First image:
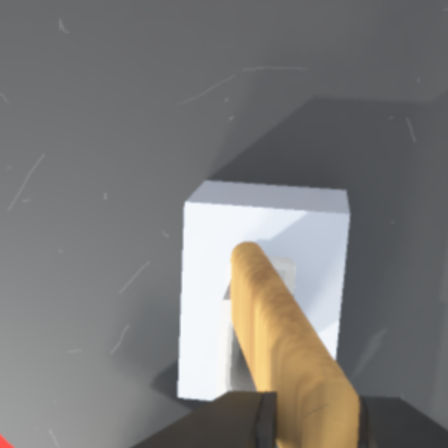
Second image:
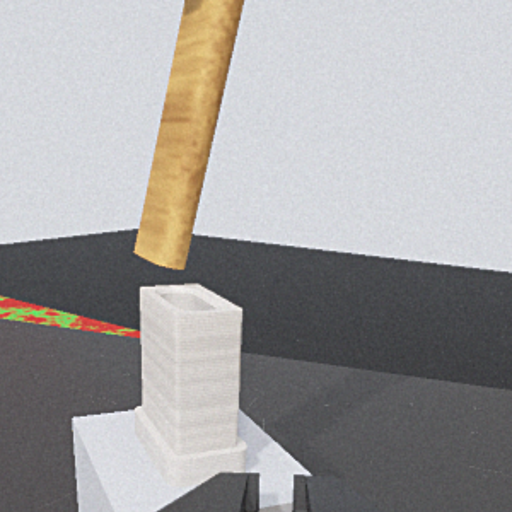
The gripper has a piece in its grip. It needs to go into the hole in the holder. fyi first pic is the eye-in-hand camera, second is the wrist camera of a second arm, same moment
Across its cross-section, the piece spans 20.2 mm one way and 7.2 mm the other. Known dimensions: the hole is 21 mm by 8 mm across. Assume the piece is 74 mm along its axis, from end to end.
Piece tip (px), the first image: [247, 286]
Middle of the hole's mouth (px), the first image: [247, 357]
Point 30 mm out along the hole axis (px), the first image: [233, 413]
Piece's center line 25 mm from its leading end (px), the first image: [266, 325]
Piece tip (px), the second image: [158, 260]
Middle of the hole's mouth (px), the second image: [187, 297]
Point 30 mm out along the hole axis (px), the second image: [188, 141]
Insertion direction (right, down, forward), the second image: [-0.01, 0.93, 0.38]
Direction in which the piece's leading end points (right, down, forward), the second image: [-0.23, 0.93, 0.29]
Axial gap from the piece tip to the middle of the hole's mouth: 4.8 mm
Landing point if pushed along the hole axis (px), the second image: [158, 281]
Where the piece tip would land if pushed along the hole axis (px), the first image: [249, 280]

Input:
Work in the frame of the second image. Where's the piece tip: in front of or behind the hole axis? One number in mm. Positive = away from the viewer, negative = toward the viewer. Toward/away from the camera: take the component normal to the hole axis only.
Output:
17.3

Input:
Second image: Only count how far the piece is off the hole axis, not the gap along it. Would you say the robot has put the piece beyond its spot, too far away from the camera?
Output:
Yes

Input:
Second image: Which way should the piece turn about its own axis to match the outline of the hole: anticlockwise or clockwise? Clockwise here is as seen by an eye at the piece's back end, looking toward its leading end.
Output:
Clockwise

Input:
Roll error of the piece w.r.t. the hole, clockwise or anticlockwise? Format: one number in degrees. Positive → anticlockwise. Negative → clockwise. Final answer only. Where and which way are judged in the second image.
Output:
3

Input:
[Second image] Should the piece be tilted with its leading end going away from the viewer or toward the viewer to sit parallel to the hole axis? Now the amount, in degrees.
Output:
Away, 4°

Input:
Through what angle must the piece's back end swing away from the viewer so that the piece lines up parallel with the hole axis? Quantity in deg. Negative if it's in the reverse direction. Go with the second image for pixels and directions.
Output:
-4

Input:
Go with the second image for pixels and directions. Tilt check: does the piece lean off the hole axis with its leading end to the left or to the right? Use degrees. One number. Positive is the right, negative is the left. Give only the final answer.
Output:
-13

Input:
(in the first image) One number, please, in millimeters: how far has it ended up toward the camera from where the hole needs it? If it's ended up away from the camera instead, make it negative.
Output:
+17.8 mm

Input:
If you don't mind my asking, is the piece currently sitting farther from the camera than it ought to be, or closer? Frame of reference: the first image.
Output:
closer

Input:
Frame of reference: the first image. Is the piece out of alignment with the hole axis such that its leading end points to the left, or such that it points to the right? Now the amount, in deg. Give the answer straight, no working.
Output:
Left, 13°

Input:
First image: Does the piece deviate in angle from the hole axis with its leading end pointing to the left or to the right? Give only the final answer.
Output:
Left
